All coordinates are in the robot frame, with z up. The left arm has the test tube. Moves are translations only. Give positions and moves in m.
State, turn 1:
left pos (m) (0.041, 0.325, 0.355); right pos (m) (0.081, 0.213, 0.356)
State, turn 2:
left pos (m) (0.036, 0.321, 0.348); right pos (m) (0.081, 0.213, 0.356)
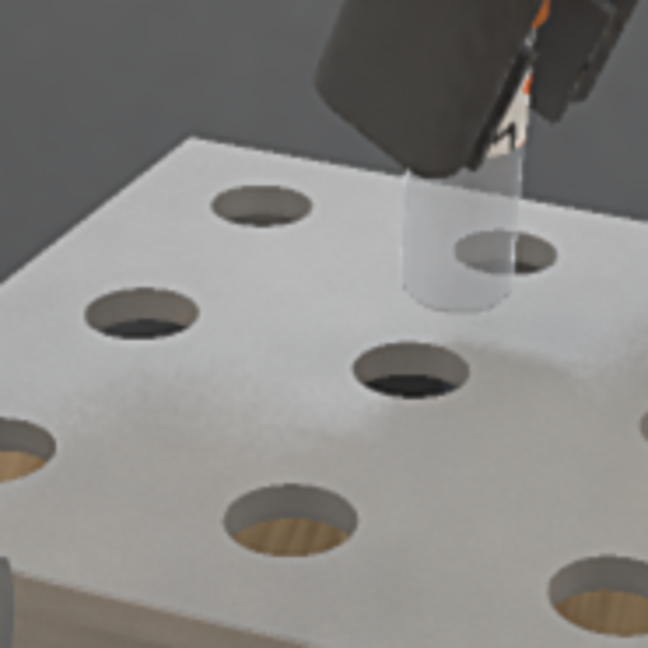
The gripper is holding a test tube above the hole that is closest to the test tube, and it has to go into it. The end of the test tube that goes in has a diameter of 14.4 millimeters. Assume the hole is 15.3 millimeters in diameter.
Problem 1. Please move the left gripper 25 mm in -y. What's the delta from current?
(0.000, -0.025, 0.000)
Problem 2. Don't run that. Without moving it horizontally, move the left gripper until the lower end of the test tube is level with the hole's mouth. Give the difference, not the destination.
(0.000, 0.000, -0.009)
